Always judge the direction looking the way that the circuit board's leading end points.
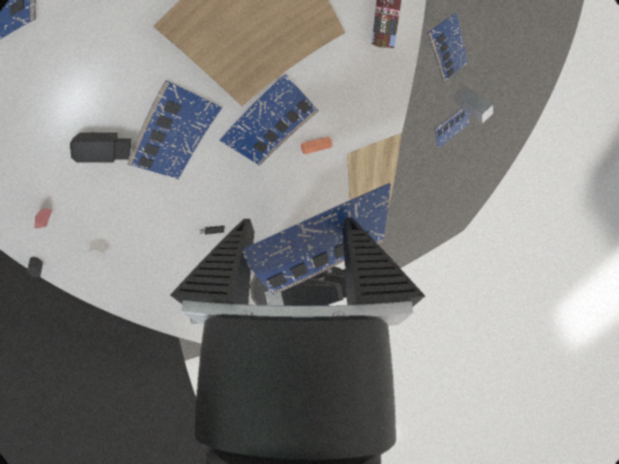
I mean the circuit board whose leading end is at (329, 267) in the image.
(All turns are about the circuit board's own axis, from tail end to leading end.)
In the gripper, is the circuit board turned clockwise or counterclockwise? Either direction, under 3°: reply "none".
counterclockwise
